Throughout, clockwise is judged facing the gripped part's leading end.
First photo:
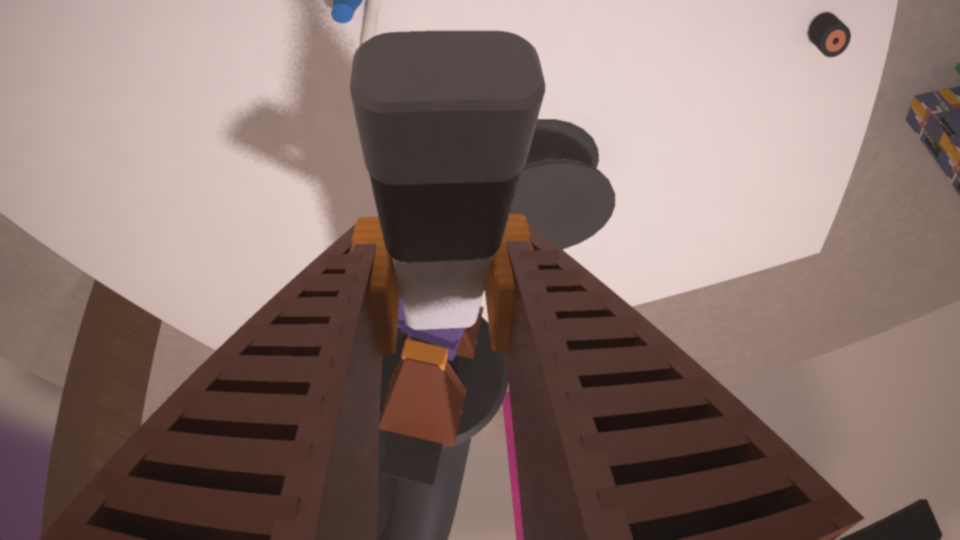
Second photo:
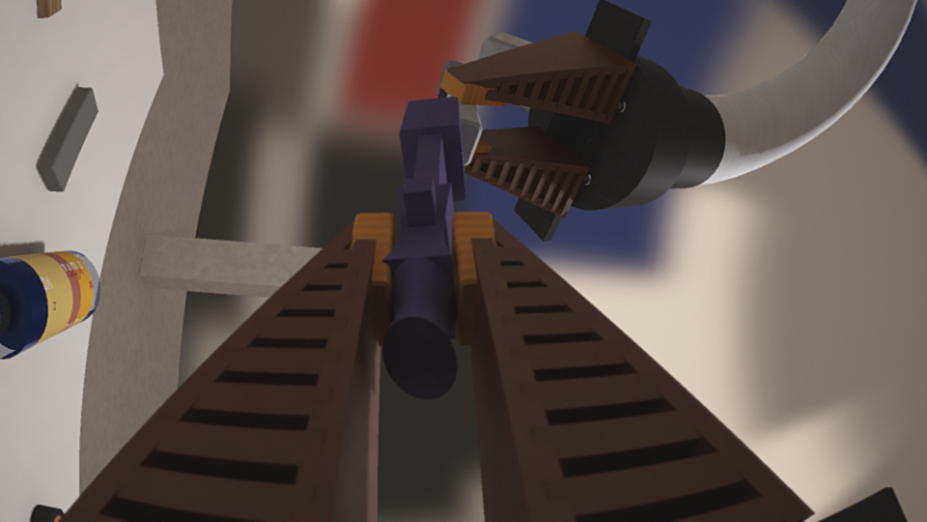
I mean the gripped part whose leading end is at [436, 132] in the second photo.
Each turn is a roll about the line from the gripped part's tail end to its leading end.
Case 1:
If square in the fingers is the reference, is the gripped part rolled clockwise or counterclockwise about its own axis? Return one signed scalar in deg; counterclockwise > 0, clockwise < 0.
-7
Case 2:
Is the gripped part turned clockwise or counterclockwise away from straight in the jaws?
Clockwise
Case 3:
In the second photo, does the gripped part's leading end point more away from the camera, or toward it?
Away
